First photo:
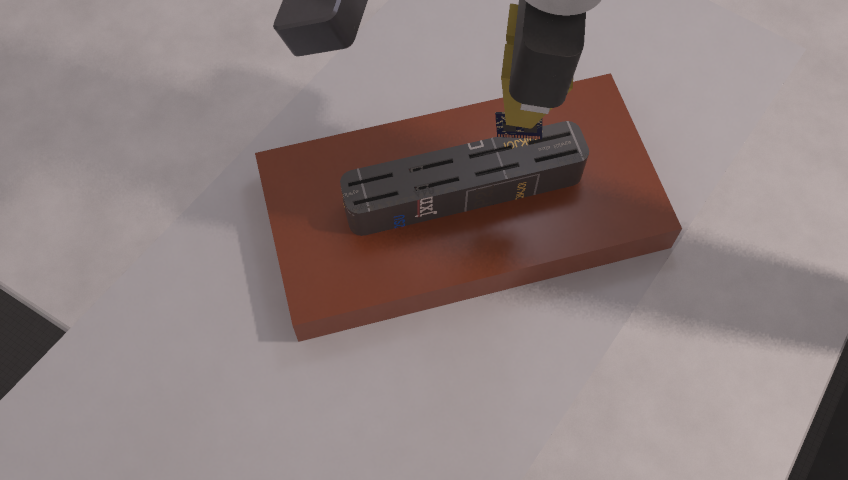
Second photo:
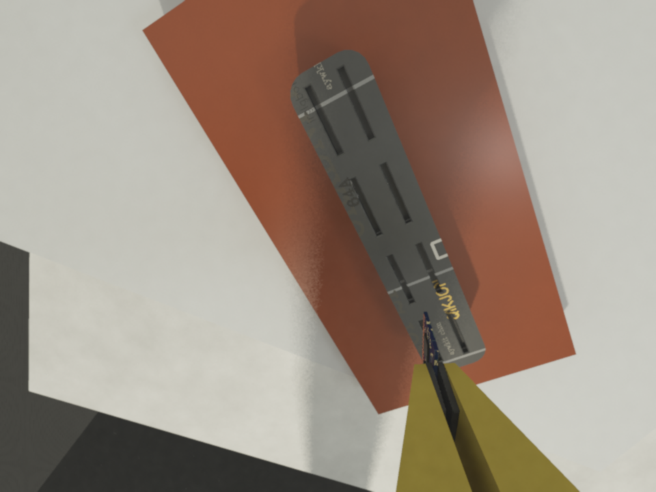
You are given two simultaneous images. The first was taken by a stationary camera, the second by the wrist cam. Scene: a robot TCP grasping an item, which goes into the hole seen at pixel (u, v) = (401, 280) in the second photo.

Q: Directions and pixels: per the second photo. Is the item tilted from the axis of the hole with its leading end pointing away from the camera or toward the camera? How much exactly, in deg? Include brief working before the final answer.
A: Leading end at [424, 341]
10 mm back along its center line: [427, 354]
If it were straight, that would be at [428, 356]
The difference has a component of 2.3 px toward the camera
At about 1.77 px/mm, that's 2.3 / 1.77 = 1.3 mm
Its rear end leans asin(1.3 / 10) = 7° that way, so its leading end points away from the camera
So: 7 degrees away

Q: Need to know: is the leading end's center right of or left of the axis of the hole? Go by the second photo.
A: right

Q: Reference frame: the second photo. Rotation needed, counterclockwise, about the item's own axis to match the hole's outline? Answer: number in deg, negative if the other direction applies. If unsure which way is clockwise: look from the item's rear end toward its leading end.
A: +23

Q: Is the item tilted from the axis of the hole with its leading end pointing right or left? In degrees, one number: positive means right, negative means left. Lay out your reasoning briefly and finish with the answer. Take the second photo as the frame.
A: Leading end at [424, 341]
10 mm back along its center line: [427, 354]
If it were straight, that would be at [428, 356]
The difference has a component of 0.6 px left
At about 2.32 px/mm, that's 0.6 / 2.32 = 0.3 mm
Its rear end leans asin(0.3 / 10) = 2° that way, so its leading end points right
So: +2

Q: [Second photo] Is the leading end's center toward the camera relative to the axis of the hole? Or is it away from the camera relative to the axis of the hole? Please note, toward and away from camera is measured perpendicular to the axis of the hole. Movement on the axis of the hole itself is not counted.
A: away

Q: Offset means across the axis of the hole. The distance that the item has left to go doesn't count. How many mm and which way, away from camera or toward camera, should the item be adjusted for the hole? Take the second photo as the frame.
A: 13.5 mm toward the camera.
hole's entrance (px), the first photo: [497, 169]
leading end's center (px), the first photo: [519, 137]
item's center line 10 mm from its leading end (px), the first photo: [519, 129]
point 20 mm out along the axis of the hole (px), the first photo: [499, 154]
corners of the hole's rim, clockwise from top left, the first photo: [475, 172], [517, 162], [519, 166], [476, 176]
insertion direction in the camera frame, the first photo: [0.00, 0.45, 0.89]
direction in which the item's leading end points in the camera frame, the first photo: [0.12, 0.42, 0.90]
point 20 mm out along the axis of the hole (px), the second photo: [406, 301]
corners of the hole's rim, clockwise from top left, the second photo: [386, 257], [392, 255], [414, 302], [409, 304]
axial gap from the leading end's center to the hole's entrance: 35.3 mm
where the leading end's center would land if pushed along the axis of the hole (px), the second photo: [412, 299]
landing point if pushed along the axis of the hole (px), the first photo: [514, 164]

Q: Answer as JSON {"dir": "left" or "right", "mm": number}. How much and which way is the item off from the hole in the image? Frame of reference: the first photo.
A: {"dir": "right", "mm": 12.0}

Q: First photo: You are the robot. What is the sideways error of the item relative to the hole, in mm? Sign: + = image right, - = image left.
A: +12.0 mm

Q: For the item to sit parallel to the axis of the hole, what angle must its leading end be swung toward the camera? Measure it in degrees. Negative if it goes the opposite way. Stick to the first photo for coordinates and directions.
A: +3
